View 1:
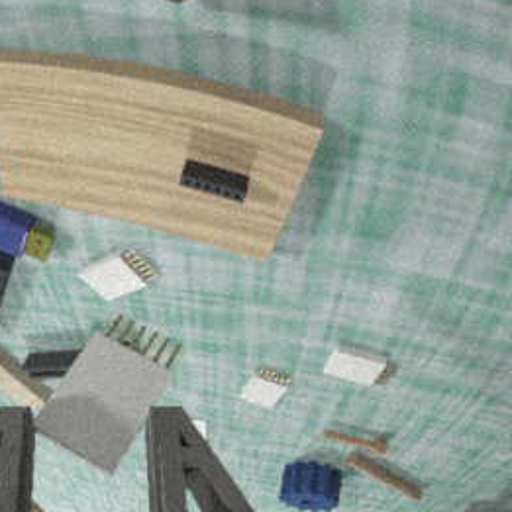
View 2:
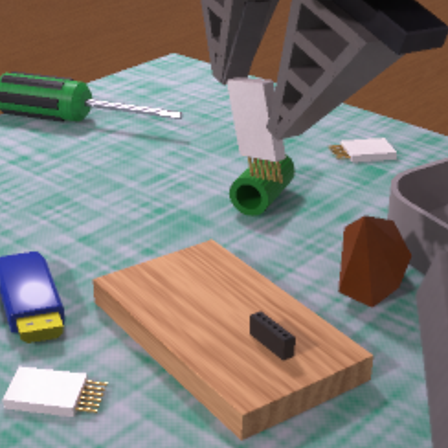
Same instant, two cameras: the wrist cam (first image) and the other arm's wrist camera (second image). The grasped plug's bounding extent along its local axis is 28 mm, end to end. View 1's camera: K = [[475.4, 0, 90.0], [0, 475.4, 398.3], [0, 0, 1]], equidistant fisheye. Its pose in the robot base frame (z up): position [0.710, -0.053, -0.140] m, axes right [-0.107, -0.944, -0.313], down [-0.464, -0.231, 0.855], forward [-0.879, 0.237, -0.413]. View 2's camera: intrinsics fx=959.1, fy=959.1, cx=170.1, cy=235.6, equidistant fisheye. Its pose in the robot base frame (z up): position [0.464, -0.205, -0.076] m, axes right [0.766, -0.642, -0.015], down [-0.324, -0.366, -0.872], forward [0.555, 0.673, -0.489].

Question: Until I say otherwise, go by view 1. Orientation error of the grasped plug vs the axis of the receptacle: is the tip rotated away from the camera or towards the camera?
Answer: towards

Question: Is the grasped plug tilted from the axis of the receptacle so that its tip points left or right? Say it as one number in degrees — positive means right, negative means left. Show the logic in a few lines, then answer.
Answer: Tip at [150, 330]
20 mm back along its center line: [95, 413]
If it were straight, that would be at [120, 422]
The difference has a component of 26.8 px left
At about 5.76 px/mm, that's 26.8 / 5.76 = 4.7 mm
Its rear end leans asin(4.7 / 20) = 14° that way, so its tip points right
Answer: 14

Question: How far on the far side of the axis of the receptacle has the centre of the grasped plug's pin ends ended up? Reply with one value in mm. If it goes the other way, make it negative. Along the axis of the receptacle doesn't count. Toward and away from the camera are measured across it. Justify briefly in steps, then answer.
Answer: View 1: tip at [150, 330], receptacle at [212, 189]
View 2: tip at [266, 179], receptacle at [272, 324]
Let g be the gap along the axis, d the offset away from view 1's camera, and s the offset to the right in view 1
s ≈ -4.5 mm
In view 1 it looks 28.7 mm out along the axis: 0.6 g + 0.8 d + 0.02 s = 28.7
In view 2 it looks 40.0 mm out along the axis: 0.82 g - 0.35 d - 0.45 s = 40.0
Solving: g = 46.7 mm, d = 1.0 mm
Answer: 1.0
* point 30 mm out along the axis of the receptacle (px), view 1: [190, 272]
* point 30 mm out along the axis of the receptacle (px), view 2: [276, 237]
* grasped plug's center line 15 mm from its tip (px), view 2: [257, 127]
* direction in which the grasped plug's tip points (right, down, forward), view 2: [0.19, 0.93, 0.33]
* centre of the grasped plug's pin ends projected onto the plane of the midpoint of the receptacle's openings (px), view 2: [261, 318]
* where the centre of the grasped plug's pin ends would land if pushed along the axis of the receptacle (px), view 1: [194, 187]

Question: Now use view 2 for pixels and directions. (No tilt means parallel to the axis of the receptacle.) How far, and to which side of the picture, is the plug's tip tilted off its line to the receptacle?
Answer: 11° to the right

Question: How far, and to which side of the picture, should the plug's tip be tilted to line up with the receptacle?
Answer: 11° to the left
